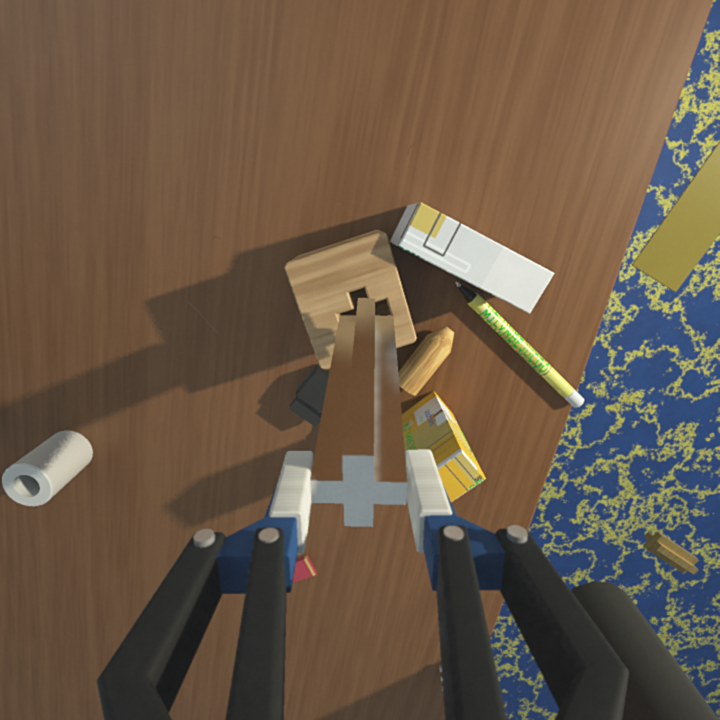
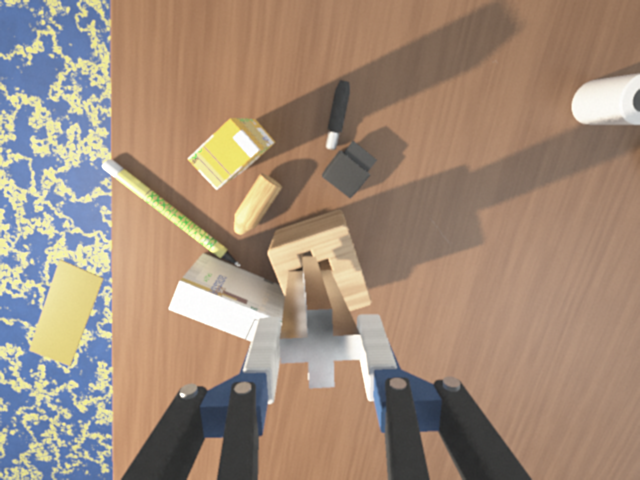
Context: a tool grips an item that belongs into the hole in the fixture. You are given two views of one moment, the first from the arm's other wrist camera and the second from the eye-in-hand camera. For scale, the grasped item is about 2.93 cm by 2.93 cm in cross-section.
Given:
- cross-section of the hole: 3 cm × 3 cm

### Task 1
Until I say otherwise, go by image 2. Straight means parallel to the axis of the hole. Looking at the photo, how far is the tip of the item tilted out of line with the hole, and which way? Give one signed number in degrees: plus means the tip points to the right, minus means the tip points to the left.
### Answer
-2.2°
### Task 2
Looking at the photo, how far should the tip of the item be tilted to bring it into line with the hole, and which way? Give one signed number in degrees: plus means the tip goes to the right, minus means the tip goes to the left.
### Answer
2.2°
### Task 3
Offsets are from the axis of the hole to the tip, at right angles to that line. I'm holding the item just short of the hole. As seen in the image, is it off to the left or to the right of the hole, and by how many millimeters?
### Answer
To the left, 0.9 mm
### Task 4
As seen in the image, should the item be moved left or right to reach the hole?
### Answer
Right
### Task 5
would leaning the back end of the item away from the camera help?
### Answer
yes
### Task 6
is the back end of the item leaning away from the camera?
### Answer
no
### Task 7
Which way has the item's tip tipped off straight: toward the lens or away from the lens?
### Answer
Away from the lens, by 11.4°.
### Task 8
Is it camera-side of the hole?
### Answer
Yes.
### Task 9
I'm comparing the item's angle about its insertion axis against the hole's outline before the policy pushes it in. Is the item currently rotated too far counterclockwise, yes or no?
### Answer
No.
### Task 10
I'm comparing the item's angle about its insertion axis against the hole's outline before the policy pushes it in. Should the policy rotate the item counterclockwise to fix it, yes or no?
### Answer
Yes.
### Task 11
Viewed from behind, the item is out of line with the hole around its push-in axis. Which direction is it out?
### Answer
Clockwise
